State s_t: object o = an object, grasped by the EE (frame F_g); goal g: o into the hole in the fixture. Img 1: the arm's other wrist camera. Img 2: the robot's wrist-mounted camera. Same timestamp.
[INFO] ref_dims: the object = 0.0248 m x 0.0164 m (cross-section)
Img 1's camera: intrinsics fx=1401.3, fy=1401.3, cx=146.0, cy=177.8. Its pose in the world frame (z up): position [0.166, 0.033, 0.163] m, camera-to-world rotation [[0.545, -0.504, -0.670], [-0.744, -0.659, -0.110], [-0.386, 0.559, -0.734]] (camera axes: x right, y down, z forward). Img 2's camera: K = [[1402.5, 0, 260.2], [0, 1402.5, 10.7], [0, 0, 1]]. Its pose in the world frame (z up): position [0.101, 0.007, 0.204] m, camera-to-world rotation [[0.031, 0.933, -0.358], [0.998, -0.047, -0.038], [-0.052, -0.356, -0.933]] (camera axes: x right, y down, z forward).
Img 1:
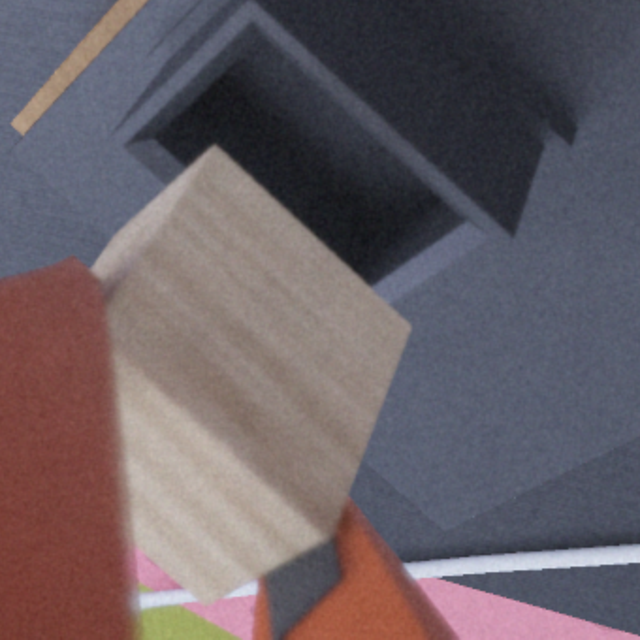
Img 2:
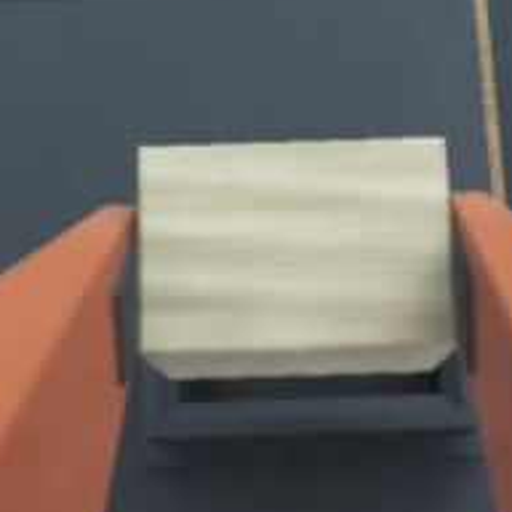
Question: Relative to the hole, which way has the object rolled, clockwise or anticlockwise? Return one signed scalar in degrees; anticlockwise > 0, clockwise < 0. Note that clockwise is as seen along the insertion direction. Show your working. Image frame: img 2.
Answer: Across its leading end, its midline runs from [170, 292] to [424, 284]
Matched to the hole, that would run from [170, 293] to [424, 283]
So it's rolled about 0°
Answer: 0
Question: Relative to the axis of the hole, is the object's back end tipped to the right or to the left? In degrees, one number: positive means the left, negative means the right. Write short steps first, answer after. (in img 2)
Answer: Leading end at [297, 288]
20 mm back along its center line: [295, 257]
If it were straight, that would be at [290, 247]
The difference has a component of 4.3 px to the right
At about 11.88 px/mm, that's 4.3 / 11.88 = 0.4 mm
Its back end leans asin(0.4 / 20) = 1° that way, so its leading end points to the left
Answer: -1
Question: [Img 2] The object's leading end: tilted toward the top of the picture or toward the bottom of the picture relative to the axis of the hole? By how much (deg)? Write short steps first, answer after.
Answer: Leading end at [297, 288]
20 mm back along its center line: [295, 257]
If it were straight, that would be at [290, 247]
The difference has a component of 10.0 px toward the bottom of the picture
At about 11.84 px/mm, that's 10.0 / 11.84 = 0.8 mm
Its back end leans asin(0.8 / 20) = 2° that way, so its leading end points toward the top of the picture
Answer: up, 2°
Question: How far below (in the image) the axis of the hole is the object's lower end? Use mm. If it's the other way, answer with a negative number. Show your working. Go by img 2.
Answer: Leading end at [297, 288], hole at [305, 303]
Gap along the axis ≈ 15.2 mm
Pushed straight in, it lands at [301, 312]
Its miss has a component of 9.6 px toward the bottom of the picture
Scale that way ≈ 9.37 px/mm
Offset = 9.6 / 9.37 = 1.0 mm
Answer: 1.0
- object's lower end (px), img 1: [259, 277]
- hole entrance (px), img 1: [298, 189]
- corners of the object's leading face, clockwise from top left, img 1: [115, 233], [215, 143], [412, 324], [299, 399]
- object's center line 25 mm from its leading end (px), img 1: [163, 456]
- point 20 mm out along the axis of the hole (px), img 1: [232, 311]
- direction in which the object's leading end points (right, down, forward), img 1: [0.37, -0.53, 0.76]
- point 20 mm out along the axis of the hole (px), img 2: [300, 268]
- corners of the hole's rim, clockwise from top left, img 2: [175, 218], [428, 208], [442, 392], [176, 401]
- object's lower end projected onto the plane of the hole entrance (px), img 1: [307, 187]
